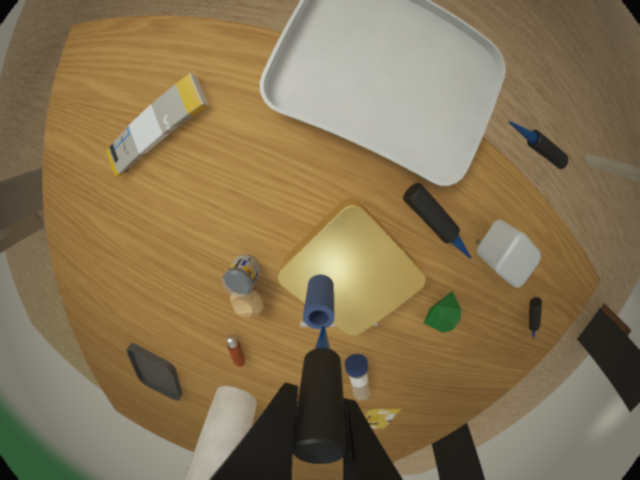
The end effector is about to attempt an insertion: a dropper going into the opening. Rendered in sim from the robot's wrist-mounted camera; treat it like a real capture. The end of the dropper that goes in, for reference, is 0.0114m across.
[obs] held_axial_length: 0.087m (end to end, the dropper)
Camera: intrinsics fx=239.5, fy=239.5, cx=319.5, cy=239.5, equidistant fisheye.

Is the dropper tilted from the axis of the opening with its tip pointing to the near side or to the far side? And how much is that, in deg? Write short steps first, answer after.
Tip at (323, 327)
50 mm back along its center line: (321, 383)
If it were straight, that would be at (320, 397)
The difference has a component of 11.6 px to the near side
At about 1.06 px/mm, that's 11.6 / 1.06 = 10.9 mm
Its back end leans asin(10.9 / 50) = 13° that way, so its tip points to the far side
Answer: far side, 13°
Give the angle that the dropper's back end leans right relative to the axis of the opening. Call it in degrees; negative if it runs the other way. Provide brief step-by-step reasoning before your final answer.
Tip at (323, 327)
50 mm back along its center line: (321, 383)
If it were straight, that would be at (320, 397)
The difference has a component of 0.1 px right
At about 2.2 px/mm, that's 0.1 / 2.2 = 0.0 mm
Its back end leans asin(0.0 / 50) = 0° that way
Answer: 0
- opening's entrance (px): (318, 318)
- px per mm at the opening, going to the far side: 1.1
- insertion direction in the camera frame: [0.04, -0.39, 0.92]
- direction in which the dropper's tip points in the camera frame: [0.03, -0.18, 0.98]
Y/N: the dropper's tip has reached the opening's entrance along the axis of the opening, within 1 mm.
no
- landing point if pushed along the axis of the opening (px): (323, 319)
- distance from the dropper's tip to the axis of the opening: 3.6 mm
